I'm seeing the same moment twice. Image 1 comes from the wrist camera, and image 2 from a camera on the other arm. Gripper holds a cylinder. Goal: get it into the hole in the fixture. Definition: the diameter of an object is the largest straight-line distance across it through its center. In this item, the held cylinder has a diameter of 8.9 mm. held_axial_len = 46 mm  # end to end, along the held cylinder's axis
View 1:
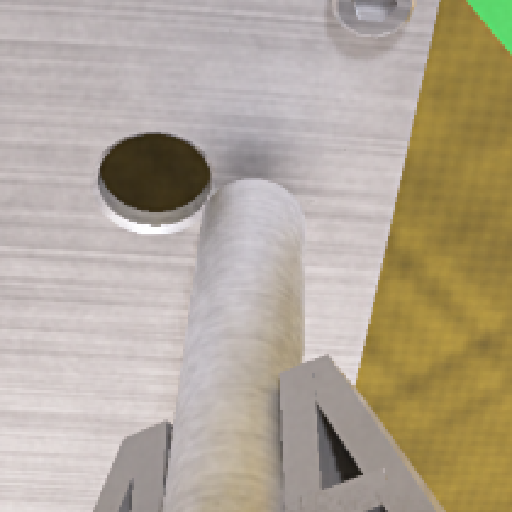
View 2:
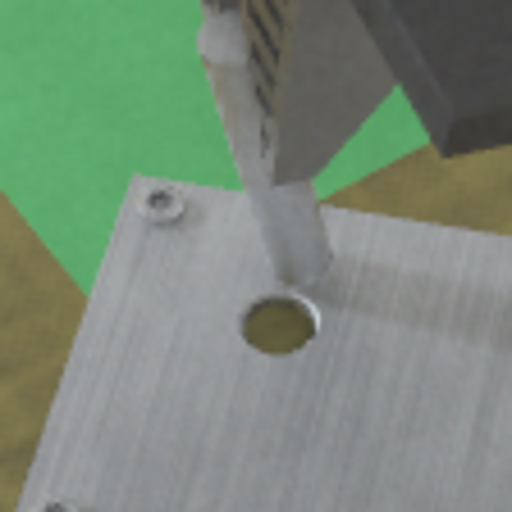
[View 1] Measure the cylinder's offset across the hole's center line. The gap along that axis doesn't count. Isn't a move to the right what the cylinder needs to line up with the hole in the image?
No
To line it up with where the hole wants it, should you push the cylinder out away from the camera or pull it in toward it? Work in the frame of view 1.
Pull in
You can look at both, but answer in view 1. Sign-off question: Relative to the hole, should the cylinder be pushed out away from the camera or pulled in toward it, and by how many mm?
In toward the camera, 1.7 mm
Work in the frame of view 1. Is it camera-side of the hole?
No.
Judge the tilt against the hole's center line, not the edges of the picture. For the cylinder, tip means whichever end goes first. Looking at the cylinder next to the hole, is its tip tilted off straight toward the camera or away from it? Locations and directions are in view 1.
Its tip is tilted off away from the camera.
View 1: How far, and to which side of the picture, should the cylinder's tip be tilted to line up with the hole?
4° to the left
